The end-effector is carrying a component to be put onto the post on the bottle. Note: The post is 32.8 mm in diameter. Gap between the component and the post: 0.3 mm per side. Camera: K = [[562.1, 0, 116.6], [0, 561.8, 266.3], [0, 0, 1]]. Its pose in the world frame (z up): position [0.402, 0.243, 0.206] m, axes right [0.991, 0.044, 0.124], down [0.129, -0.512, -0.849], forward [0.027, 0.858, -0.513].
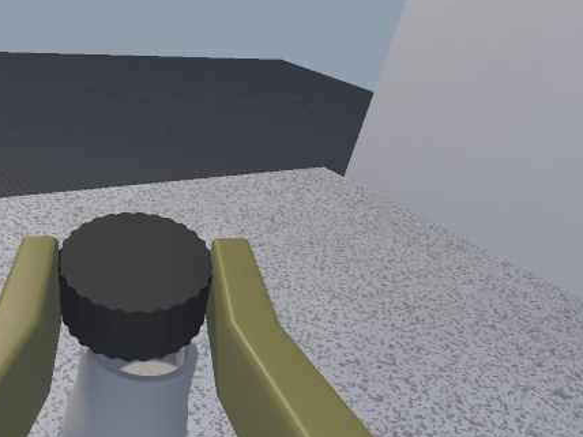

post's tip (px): [140, 342]
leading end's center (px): [132, 305]
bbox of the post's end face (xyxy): [84, 309, 196, 381]
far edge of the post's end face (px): [145, 310]
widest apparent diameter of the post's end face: 113 px
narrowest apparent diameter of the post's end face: 70 px
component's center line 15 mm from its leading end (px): [135, 262]
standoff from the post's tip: 14 mm
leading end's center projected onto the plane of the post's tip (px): [125, 346]
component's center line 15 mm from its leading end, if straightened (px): [141, 256]
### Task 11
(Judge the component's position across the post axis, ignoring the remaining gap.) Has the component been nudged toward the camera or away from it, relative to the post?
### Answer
Toward it
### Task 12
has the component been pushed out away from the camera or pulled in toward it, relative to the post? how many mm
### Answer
pulled in toward the camera, 3 mm
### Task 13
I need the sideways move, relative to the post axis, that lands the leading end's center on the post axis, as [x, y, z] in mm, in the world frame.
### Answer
[4.0, 2.5, 0.0]
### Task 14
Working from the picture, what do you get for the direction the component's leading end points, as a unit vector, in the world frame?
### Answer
[0.09, 0.18, -0.98]
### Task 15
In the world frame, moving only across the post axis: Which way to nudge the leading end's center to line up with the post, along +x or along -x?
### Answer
+x
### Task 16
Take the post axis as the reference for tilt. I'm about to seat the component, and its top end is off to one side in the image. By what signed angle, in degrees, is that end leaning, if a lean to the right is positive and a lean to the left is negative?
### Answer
-4°
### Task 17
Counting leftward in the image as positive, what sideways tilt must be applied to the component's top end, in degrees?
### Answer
-4°
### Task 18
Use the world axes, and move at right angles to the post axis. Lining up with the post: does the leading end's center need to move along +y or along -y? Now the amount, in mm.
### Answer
+y, 3 mm
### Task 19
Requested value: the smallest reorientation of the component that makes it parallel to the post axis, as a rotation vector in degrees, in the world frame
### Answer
[-10, 5, 0]
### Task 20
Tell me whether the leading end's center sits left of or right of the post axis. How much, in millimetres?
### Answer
left, 4 mm
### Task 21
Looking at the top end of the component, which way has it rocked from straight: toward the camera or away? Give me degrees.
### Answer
Toward the camera, 11°
